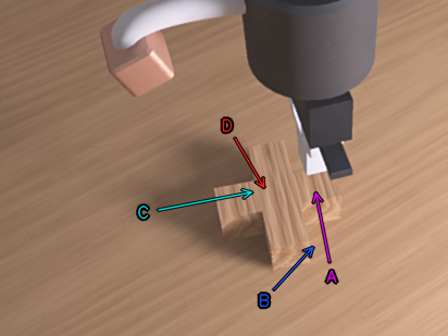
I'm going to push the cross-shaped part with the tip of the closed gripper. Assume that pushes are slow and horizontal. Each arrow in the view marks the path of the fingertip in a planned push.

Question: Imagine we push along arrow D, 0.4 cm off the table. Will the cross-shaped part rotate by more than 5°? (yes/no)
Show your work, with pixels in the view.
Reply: The push goes from (234, 138) to (263, 187).
In the view, it goes mostly down.
The center of mass is at (278, 203). Projected to the push's height, it's at (279, 211).
The push's line passes through the center of mass.
Pushing down, through the center of mass, slides it with almost no turn.
Answer: no
